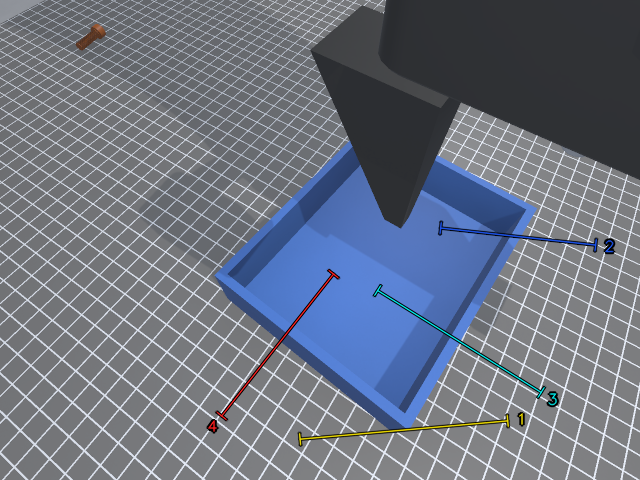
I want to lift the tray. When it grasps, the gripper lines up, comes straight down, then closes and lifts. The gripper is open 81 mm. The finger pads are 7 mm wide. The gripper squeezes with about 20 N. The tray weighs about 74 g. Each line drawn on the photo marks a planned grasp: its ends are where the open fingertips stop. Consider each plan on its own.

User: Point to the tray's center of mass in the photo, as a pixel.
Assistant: [378, 258]

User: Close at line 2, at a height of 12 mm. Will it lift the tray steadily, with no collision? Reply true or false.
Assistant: true

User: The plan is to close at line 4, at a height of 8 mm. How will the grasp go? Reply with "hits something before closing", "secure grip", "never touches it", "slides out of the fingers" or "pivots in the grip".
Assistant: secure grip

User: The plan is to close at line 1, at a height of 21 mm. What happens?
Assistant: It slips out as the fingers close.
